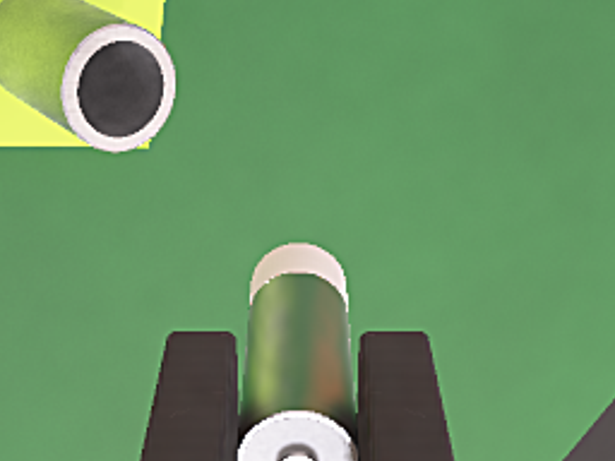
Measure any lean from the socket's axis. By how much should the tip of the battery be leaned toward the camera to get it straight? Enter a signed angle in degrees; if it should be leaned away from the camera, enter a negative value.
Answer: 29°
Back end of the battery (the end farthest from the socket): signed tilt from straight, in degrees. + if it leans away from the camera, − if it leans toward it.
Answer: -29°
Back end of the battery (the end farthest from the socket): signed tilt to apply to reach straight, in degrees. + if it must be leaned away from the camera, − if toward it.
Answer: 29°
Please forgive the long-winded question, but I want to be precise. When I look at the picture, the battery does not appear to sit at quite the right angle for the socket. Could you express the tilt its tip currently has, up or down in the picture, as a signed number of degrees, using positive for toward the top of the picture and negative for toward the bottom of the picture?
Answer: +19°
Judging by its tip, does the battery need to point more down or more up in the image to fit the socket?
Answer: down
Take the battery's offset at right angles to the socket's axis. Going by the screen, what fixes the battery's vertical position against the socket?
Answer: Bring it higher
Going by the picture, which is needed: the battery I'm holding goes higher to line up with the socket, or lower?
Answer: higher
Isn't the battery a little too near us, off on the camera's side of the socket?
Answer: No
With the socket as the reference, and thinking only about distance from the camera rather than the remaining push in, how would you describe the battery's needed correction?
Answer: Closer to the camera
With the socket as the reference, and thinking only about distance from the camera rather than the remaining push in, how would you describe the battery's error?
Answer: Further from the camera than the target
